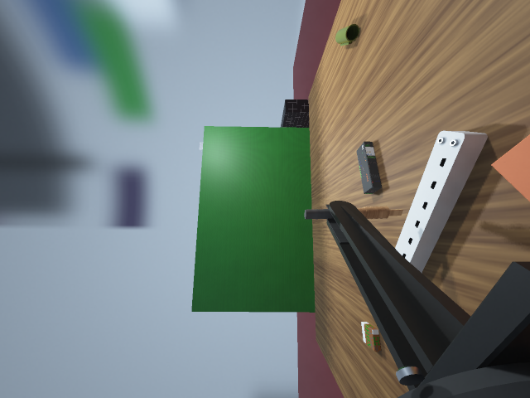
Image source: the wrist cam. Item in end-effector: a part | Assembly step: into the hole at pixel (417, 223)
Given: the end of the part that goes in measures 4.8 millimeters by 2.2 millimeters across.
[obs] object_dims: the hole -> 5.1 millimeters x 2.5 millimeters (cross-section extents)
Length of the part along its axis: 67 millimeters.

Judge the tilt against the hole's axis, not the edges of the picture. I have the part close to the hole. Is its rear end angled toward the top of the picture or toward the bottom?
Bottom

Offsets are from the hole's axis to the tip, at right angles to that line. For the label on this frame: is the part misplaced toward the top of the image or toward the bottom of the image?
Top

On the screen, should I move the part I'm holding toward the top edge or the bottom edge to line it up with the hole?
bottom
